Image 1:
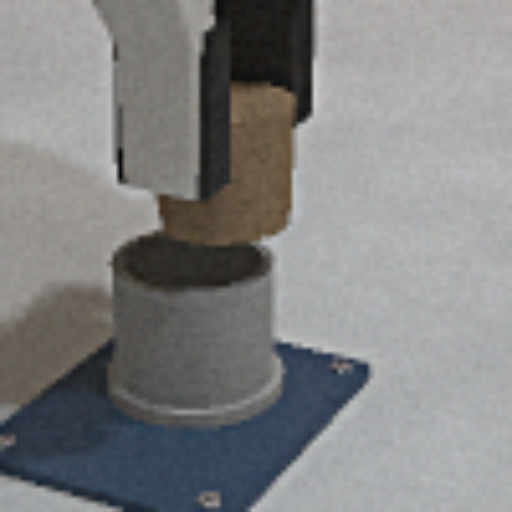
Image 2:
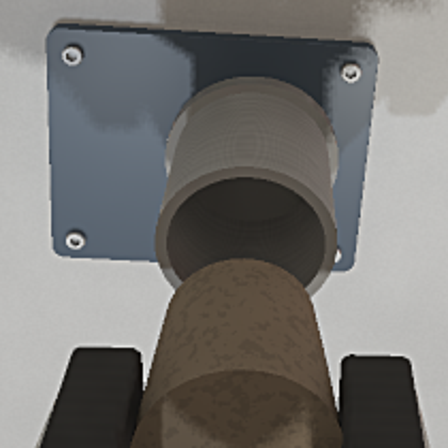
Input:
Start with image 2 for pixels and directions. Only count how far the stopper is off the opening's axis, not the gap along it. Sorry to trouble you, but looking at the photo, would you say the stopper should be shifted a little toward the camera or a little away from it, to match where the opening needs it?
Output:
toward
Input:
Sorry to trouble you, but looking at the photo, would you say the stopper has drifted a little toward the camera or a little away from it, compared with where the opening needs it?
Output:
away
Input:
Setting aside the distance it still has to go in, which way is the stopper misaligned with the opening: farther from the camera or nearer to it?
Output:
Farther
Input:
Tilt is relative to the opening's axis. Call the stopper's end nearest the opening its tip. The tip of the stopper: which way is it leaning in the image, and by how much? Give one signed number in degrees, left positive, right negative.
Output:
2°
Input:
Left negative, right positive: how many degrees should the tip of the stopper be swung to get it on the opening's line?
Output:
2°
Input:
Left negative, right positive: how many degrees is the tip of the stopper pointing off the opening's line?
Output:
-2°
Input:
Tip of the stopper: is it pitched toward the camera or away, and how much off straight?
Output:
Away, 4°
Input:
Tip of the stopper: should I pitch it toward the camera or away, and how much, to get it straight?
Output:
Toward, 4°
